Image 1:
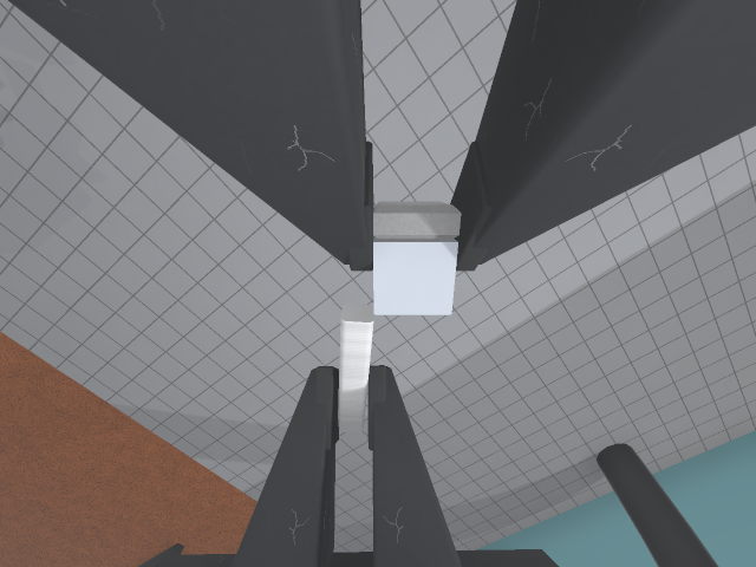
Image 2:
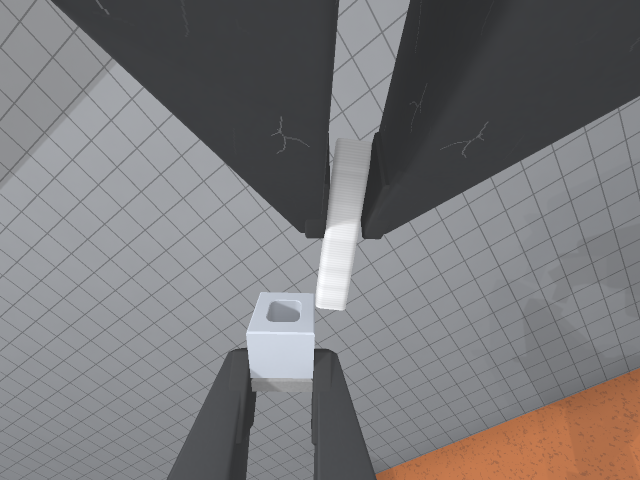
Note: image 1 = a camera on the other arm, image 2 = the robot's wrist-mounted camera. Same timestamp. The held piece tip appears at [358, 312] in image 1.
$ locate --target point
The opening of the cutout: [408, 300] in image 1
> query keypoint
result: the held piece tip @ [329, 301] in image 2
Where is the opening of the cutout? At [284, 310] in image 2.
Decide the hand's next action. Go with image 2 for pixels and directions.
Swing the held piece's rear end 5 degrees to the left and 8 degrees toward the viewer, pivoting on its tip. Move the held piece 13.0 mm to the left. Then push it straight in.
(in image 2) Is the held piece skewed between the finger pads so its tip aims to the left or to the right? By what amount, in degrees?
Left, 6 degrees
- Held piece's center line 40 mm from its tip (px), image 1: [351, 415]
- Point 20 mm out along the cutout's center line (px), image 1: [406, 367]
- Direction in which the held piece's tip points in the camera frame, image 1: [0.09, -0.88, -0.46]
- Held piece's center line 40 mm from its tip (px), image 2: [352, 154]
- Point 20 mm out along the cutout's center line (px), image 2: [283, 247]
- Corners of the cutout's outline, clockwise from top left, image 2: [271, 299], [301, 300], [299, 321], [265, 321]
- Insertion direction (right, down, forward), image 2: [-0.04, 0.92, 0.40]
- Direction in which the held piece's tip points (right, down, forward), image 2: [-0.12, 0.96, 0.25]
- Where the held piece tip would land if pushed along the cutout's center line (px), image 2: [329, 310]
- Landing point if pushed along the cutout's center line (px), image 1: [357, 300]
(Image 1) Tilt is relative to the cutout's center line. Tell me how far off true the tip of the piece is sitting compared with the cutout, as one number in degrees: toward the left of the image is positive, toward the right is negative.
-5°
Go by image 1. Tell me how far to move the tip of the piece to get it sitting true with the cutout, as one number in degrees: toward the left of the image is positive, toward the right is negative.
5°
